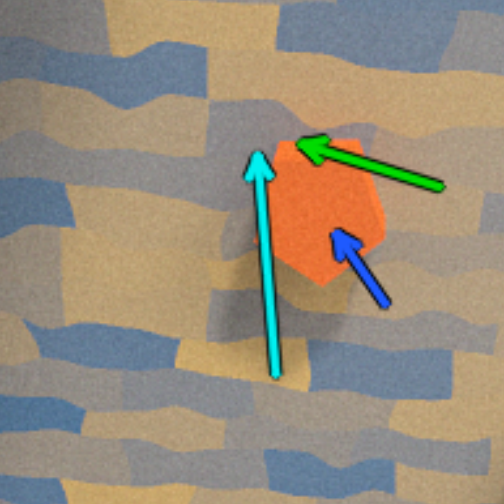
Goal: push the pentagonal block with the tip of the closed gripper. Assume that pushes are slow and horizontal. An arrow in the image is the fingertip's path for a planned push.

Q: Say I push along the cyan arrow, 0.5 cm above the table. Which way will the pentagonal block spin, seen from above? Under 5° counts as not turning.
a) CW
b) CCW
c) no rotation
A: a
